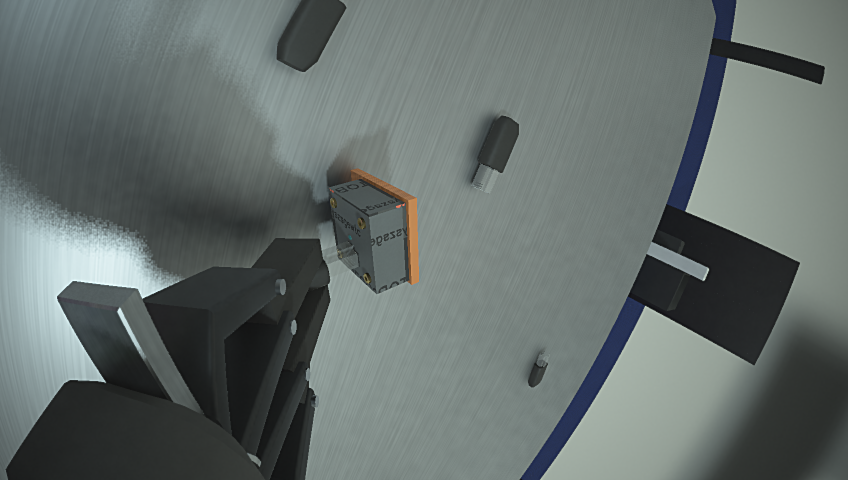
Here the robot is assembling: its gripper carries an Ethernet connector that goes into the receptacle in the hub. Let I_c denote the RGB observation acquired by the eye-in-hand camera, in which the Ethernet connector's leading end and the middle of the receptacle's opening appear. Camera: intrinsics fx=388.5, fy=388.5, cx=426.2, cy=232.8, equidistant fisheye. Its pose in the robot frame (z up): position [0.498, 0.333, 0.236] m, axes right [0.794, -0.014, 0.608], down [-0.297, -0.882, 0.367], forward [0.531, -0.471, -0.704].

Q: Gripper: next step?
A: It's lined up and straight, so guide it straight in.
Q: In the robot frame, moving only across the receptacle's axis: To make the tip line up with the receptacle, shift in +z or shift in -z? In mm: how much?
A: 0.0 mm
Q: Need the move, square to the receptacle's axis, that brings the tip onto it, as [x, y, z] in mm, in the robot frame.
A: [0.0, -0.2, 0.0]
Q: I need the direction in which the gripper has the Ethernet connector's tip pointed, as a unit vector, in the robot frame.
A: [1.00, 0.00, 0.00]
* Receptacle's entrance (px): (352, 254)
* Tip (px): (352, 254)
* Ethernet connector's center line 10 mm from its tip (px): (331, 261)
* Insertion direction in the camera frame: [0.79, -0.30, 0.53]
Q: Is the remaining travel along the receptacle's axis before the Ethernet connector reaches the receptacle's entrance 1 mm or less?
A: Yes
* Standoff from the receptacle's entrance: 0.2 mm
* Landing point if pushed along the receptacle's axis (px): (352, 254)
